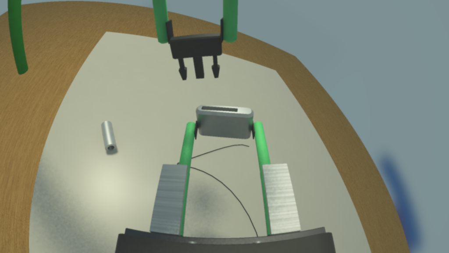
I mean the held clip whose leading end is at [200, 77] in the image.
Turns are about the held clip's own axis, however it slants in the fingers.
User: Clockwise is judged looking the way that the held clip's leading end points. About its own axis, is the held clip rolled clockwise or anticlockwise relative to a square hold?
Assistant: Anticlockwise

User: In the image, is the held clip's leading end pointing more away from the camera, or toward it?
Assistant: Away

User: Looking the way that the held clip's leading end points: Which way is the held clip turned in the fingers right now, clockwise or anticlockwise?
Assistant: Anticlockwise

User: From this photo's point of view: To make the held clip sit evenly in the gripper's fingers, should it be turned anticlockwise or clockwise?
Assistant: Clockwise

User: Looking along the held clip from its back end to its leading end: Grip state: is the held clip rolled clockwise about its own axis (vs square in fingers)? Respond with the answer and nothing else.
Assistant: No
